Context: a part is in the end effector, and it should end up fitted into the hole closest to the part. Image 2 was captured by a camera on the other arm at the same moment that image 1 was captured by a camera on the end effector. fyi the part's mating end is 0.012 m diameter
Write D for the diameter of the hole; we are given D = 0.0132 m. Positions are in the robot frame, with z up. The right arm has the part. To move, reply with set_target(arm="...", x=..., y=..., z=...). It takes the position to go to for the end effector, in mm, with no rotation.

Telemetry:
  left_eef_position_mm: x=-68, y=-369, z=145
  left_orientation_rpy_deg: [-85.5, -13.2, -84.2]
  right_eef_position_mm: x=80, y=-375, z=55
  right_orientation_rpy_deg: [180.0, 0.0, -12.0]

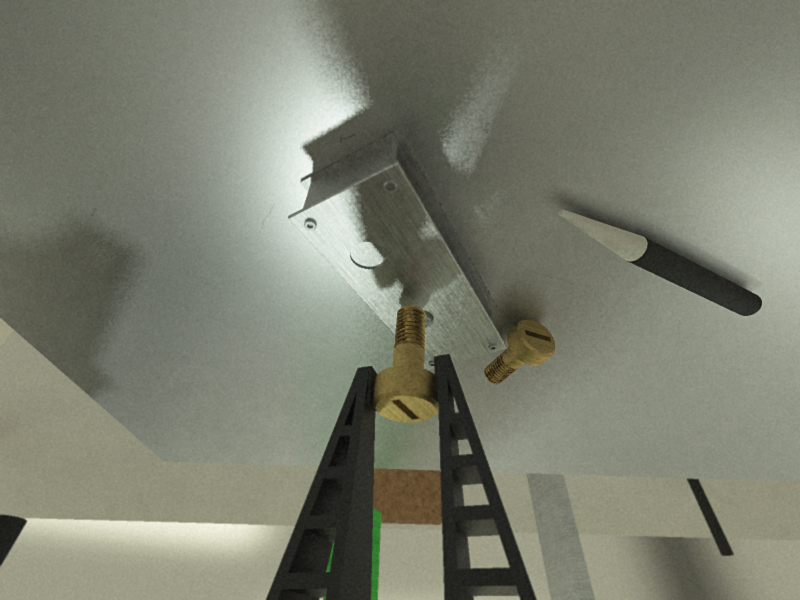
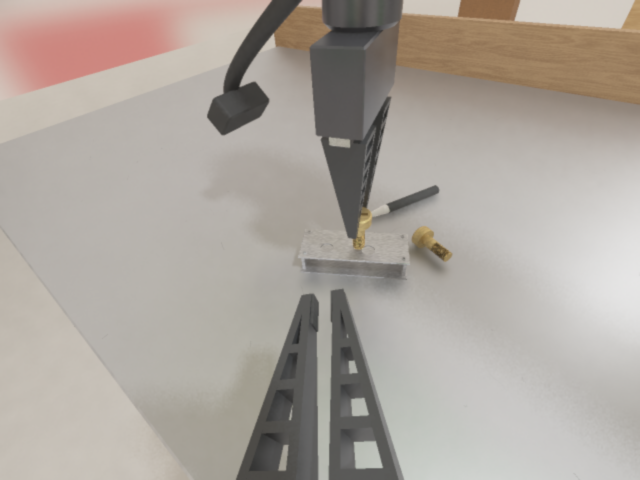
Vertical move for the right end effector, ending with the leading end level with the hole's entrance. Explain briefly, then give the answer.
Now at x=80, y=-375, z=55
Move by x=0, y=0, z=-4
x: 80 + 0 = 80
y: -375 + 0 = -375
z: 55 - 4 = 51
Answer: set_target(arm="right", x=80, y=-375, z=51)
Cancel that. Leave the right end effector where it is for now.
set_target(arm="right", x=80, y=-375, z=55)
